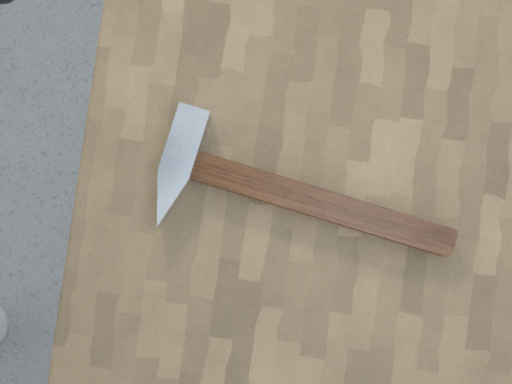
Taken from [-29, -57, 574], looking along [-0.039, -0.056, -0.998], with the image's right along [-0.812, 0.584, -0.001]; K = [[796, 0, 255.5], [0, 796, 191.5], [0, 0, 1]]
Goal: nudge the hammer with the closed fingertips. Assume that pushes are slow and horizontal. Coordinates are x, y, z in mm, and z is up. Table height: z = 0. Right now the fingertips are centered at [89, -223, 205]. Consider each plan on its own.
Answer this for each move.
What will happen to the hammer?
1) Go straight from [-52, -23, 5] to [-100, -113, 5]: It slides, and turns counterclockwise by about 45° (seen from above).
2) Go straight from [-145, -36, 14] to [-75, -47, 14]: It slides, and turns clockwise by about 15° (seen from above).
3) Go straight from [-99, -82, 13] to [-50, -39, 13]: It slides, and turns clockwise by about 30° (seen from above).
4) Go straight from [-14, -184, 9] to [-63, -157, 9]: It slides, and turns clockwise by about 30° (seen from above).
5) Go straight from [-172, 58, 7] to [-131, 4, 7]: It slides along with almost no turn.
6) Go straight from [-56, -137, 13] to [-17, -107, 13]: It slides, and turns clockwise by about 40° (seen from above).
